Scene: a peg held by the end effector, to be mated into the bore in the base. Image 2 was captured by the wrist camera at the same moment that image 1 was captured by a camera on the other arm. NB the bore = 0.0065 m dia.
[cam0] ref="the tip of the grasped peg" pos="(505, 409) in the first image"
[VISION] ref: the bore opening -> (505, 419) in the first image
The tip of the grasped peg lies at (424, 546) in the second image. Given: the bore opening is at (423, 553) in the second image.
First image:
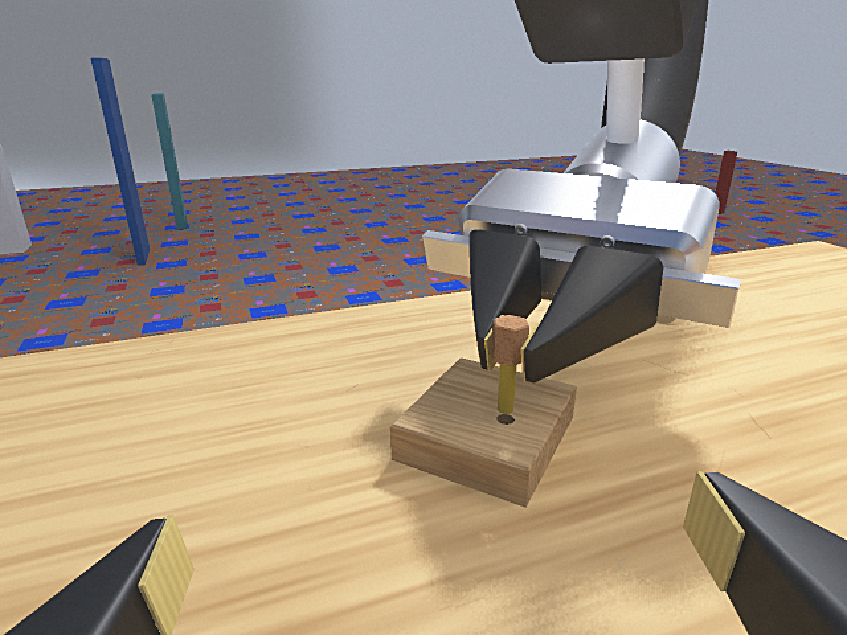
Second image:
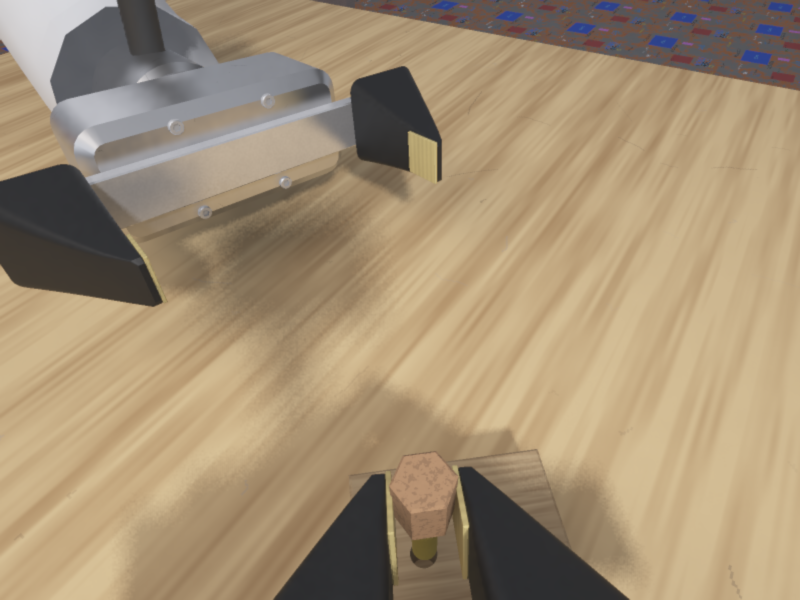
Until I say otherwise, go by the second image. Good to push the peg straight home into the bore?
Yes. It's lined up and straight, so slide it straight in.
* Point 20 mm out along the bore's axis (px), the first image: (508, 370)
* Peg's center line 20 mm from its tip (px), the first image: (508, 360)
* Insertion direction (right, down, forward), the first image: [0.01, 0.91, 0.41]
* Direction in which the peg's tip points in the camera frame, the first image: [0.00, 0.91, 0.41]
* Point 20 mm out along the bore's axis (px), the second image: (423, 520)
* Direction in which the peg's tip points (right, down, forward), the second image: [0.03, 0.69, 0.72]
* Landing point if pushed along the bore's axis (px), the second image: (424, 552)
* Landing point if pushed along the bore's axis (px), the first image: (504, 419)
